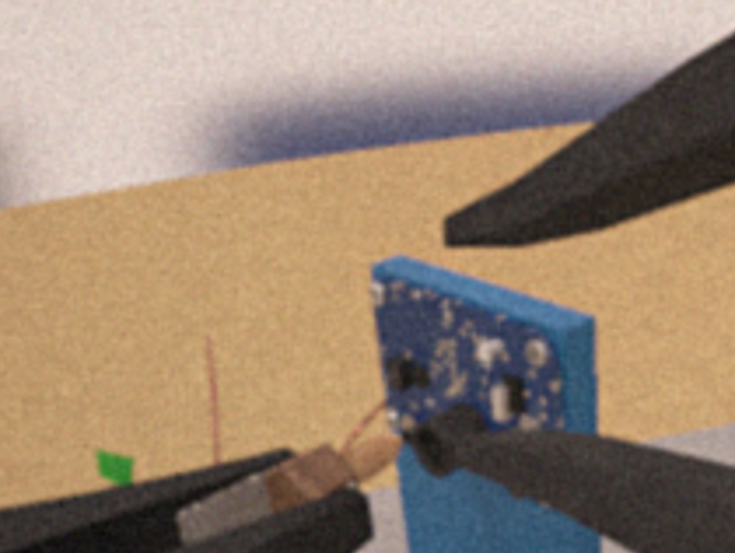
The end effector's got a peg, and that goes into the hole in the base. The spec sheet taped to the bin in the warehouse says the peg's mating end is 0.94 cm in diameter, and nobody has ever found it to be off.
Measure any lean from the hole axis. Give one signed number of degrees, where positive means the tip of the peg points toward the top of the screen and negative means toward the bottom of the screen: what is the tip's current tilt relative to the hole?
4
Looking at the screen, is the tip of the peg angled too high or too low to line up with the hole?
Too high
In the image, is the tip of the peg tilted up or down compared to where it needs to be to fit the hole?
up
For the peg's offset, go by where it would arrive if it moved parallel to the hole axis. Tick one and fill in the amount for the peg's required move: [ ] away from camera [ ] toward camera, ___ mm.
Away from camera, 4.6 mm
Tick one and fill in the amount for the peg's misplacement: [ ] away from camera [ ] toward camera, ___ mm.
Toward camera, 4.6 mm
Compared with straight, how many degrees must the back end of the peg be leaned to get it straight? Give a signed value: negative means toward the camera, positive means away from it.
+6°
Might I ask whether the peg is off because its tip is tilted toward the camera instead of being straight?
No
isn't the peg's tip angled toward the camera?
no
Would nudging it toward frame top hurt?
Yes
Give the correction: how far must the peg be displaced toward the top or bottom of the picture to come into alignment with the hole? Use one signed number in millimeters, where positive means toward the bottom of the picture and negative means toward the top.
+6.7 mm
